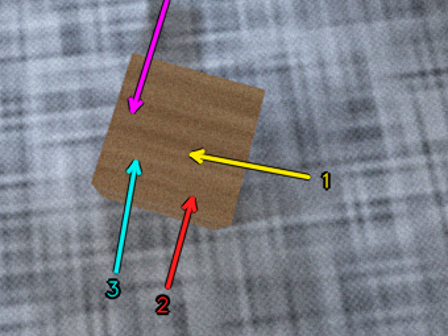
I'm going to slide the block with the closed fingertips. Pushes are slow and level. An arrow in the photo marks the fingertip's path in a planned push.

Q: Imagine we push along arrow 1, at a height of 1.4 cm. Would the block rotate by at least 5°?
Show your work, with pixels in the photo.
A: The push goes from (308, 177) to (191, 154).
In the photo, it goes mostly left.
The center of mass is at (176, 148).
The push's line passes through the center of mass.
Pushing left, through the center of mass, slides it with almost no turn.
Answer: No
